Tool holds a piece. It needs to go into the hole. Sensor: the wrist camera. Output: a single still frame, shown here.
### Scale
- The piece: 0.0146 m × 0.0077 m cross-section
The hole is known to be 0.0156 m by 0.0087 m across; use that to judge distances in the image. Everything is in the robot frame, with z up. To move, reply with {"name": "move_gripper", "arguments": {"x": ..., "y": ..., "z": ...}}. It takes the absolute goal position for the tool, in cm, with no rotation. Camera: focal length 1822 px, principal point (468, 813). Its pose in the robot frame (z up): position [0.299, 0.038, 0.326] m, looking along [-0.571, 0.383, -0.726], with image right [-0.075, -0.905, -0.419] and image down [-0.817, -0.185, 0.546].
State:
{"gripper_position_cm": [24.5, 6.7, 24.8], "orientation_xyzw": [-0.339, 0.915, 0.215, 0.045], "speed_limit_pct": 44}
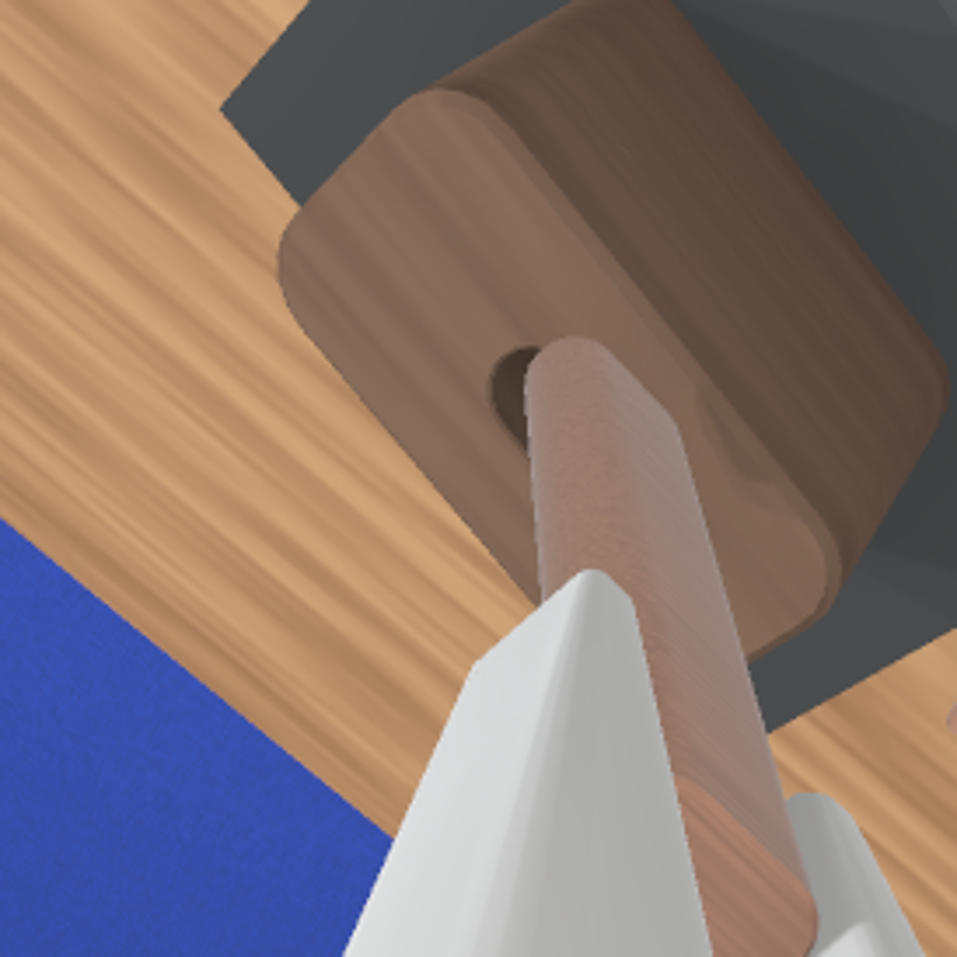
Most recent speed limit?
44%
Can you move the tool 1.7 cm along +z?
{"name": "move_gripper", "arguments": {"x": 24.5, "y": 6.7, "z": 26.5}}
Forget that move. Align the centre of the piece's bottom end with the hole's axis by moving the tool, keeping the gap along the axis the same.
{"name": "move_gripper", "arguments": {"x": 24.0, "y": 7.4, "z": 24.8}}
